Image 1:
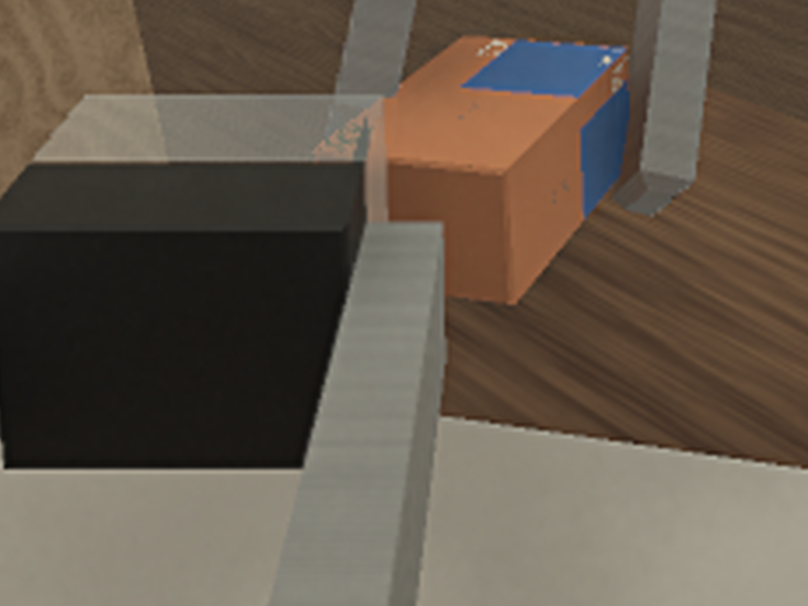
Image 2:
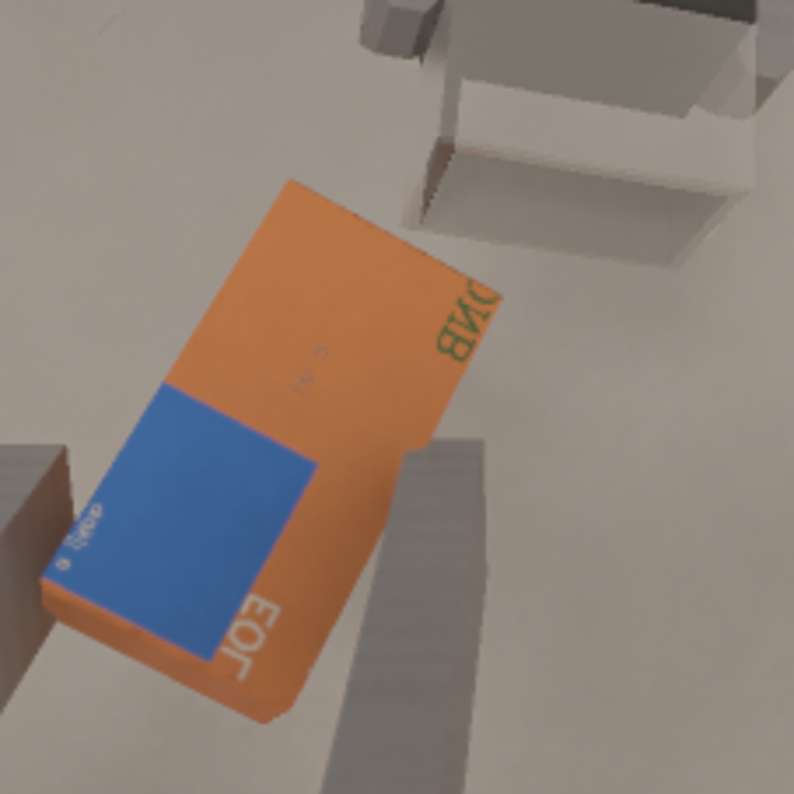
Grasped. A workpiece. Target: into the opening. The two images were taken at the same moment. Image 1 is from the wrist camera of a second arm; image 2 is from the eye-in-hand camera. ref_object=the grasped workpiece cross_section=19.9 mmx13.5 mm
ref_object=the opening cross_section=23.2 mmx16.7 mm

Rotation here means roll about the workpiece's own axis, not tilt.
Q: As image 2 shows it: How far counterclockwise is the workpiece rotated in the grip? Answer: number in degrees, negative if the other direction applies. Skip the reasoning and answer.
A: -19

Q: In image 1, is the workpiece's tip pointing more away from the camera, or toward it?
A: toward

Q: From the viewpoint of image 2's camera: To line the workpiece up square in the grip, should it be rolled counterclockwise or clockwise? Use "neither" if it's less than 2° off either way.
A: counterclockwise
